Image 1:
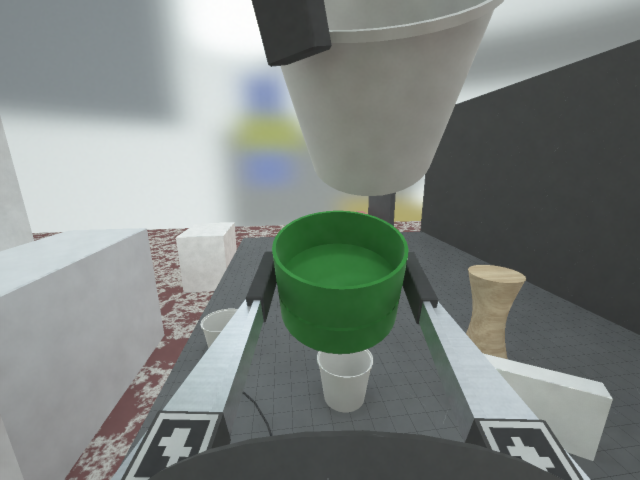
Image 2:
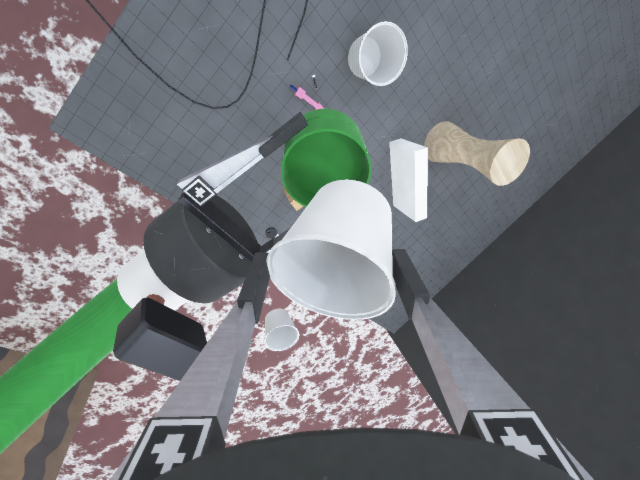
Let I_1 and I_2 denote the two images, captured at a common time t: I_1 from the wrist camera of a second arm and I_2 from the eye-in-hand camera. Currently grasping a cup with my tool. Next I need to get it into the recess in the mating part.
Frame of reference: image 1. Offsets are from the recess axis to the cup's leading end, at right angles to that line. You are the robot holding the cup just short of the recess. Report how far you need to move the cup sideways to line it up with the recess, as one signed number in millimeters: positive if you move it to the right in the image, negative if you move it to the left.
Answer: -11 mm
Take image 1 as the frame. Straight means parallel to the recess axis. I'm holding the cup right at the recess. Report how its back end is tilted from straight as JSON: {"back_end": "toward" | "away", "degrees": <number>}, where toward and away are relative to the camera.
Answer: {"back_end": "toward", "degrees": 18.9}
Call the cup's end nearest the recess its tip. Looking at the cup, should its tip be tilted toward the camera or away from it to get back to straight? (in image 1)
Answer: toward
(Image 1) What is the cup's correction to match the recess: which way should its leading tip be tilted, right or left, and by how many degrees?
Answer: Left, 3.2 degrees
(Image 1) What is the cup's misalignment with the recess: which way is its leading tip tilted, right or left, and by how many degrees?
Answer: Right, 3.2 degrees
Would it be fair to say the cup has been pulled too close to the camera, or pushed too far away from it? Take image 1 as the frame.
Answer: pushed
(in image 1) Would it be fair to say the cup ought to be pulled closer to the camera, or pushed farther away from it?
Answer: pulled
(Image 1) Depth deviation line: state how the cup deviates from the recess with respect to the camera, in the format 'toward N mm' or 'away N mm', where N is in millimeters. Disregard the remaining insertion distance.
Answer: away 9 mm
